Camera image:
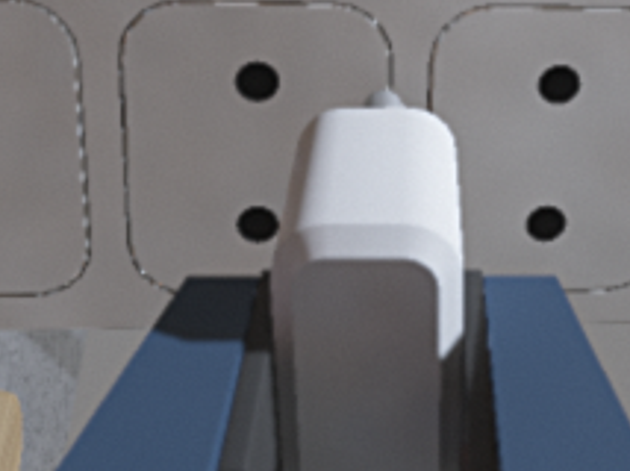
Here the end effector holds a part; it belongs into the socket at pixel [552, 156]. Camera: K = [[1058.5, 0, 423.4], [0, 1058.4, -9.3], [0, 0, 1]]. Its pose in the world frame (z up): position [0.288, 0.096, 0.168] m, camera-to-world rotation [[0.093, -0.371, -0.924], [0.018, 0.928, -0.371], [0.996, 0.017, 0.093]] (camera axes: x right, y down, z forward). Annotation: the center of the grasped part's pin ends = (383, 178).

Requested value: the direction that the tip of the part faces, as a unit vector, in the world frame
[-0.73, -0.68, 0.08]
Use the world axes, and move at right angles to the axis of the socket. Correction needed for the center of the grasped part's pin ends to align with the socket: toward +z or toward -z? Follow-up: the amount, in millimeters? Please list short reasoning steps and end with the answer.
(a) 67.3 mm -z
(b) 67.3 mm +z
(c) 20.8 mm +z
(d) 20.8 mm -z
Move to the right ≈ 20.1 mm, along [0.18, -0.21, 0.96]
Move further from the camera ≈ 5.3 mm, along [-0.63, 0.73, 0.28]
z: 20.1 × 0.96 + 5.3 × 0.28 = 20.8 mm
So: c
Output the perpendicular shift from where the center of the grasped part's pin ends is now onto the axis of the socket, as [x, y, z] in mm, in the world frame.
[0.3, -0.4, 20.8]
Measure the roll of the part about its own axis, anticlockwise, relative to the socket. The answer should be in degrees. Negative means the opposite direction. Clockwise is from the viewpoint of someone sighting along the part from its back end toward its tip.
3
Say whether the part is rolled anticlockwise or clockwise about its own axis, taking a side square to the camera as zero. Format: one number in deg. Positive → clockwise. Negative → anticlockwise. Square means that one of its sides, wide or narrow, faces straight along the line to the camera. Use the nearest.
-4
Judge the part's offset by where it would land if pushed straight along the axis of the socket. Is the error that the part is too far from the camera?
No
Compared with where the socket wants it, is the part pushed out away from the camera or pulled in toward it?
Pulled in
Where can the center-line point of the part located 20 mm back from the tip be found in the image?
(377, 284)
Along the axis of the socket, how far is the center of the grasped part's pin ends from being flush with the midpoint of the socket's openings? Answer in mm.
4.8 mm
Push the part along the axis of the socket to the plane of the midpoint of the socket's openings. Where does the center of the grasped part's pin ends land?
(382, 159)
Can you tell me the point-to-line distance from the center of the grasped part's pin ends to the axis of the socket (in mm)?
20.8
